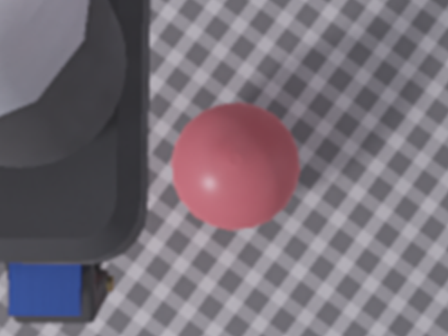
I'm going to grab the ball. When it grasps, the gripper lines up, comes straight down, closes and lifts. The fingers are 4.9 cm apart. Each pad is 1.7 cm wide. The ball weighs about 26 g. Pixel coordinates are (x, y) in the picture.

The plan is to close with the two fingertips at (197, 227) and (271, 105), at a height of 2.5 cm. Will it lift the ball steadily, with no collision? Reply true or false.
true
